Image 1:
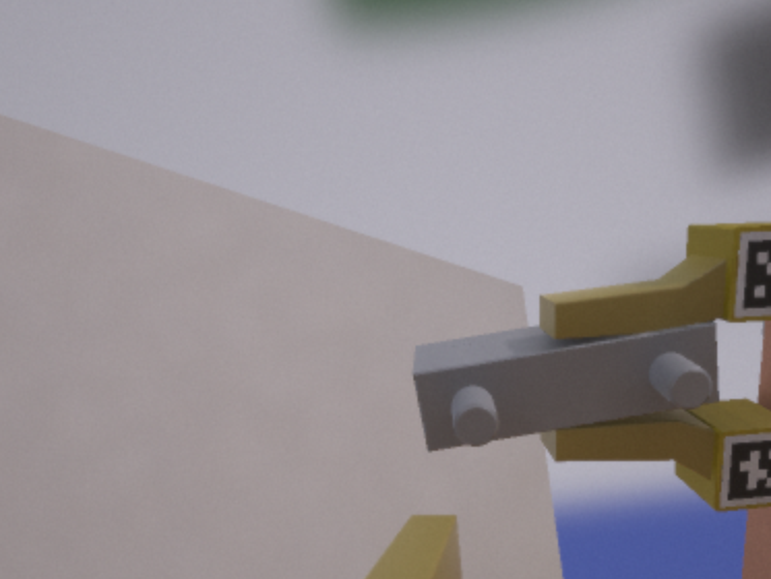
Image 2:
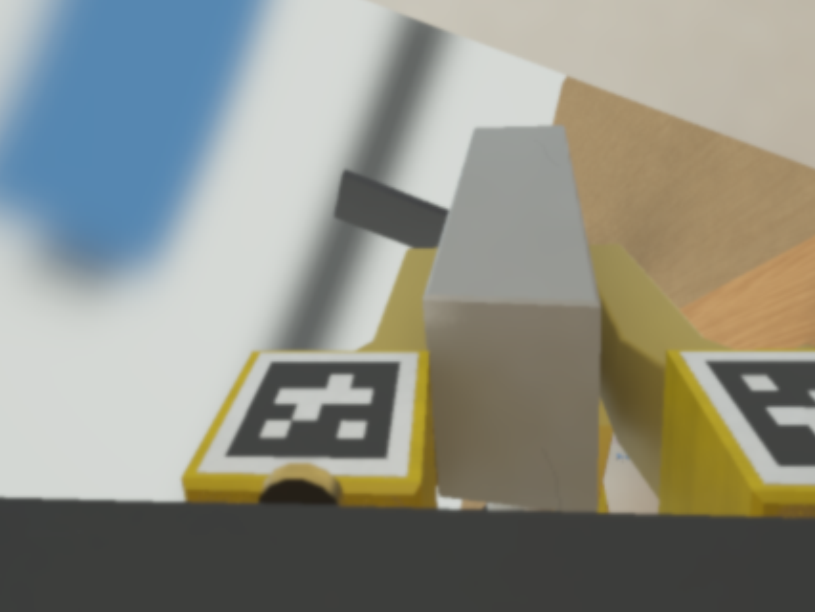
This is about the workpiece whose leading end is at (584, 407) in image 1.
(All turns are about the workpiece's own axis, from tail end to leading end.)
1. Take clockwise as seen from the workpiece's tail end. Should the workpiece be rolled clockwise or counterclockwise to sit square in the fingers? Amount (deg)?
counterclockwise, 7°
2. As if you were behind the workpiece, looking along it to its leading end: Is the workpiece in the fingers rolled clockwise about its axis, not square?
yes
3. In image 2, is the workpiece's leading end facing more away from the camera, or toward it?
away
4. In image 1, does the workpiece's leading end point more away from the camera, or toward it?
toward
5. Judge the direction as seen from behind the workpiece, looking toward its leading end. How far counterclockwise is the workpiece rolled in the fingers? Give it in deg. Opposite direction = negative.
-7
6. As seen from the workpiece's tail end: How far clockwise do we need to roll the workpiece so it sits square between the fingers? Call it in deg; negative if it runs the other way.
-7
